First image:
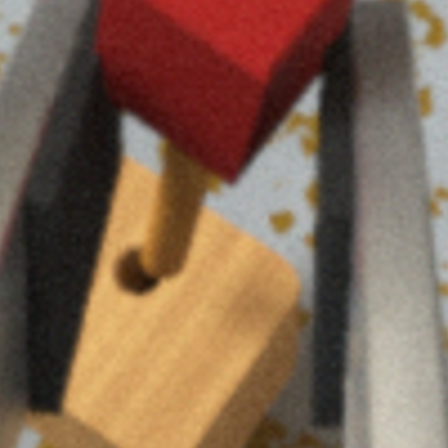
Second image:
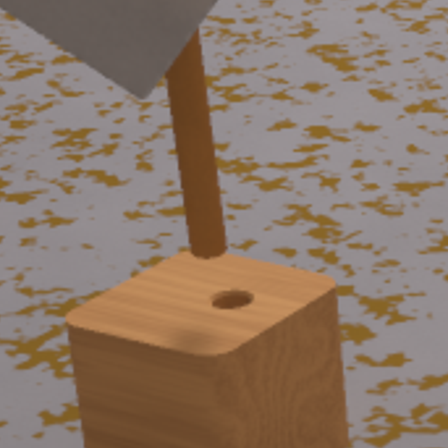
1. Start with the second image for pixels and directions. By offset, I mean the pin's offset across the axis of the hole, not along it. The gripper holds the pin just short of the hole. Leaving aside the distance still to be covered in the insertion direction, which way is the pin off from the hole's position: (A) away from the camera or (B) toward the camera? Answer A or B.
B
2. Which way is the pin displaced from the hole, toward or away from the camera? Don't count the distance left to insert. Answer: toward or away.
toward
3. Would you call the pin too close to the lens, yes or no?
Yes
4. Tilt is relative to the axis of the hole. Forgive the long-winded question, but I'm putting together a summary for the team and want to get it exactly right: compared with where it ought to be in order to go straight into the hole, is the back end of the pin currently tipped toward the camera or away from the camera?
Toward
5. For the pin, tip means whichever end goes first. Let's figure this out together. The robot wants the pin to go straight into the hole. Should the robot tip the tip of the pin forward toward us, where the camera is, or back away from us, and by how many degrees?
Forward toward us, 8 degrees.
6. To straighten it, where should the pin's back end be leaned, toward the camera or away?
It should be leaned away from the camera.
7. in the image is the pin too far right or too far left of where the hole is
too far left
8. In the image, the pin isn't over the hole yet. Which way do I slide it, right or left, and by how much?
Right, 2 mm
